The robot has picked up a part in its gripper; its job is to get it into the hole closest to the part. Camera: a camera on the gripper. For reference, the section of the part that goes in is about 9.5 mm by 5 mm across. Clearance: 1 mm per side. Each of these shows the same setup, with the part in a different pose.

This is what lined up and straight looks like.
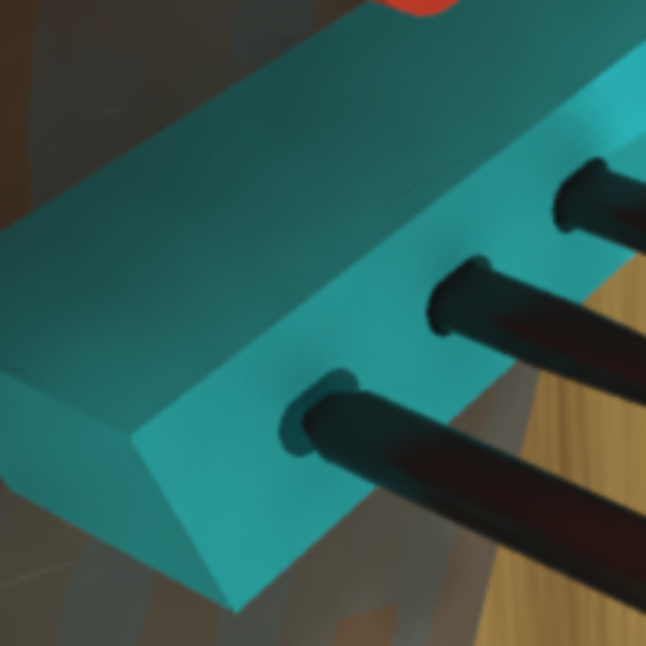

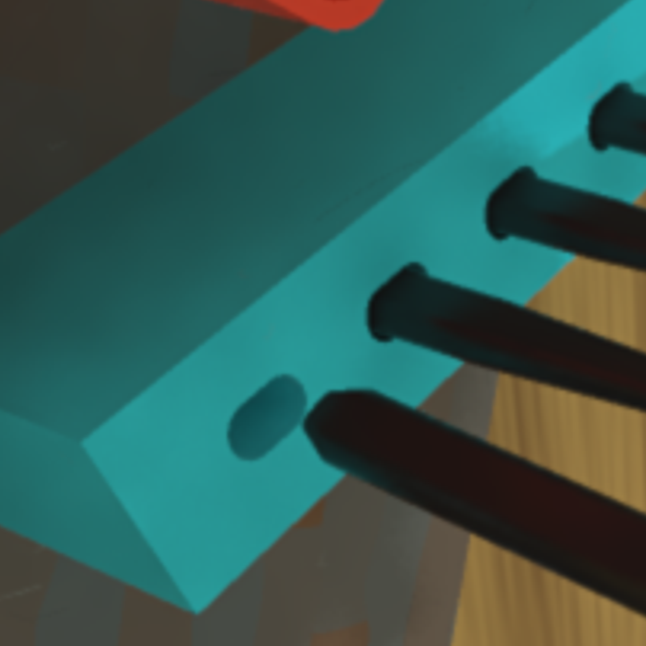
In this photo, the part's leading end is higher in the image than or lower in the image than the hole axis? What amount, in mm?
2.5 mm higher
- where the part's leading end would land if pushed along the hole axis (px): (254,388)

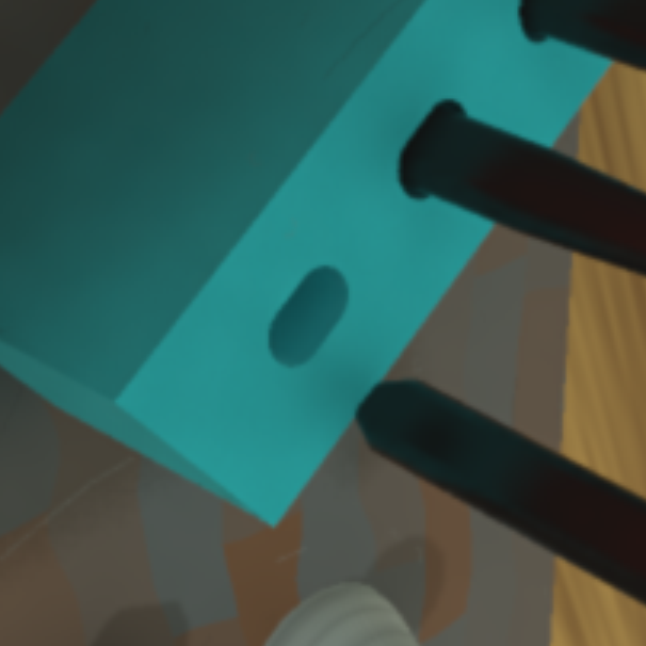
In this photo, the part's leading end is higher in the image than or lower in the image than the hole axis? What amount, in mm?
5.2 mm lower
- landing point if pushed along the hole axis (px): (360,396)
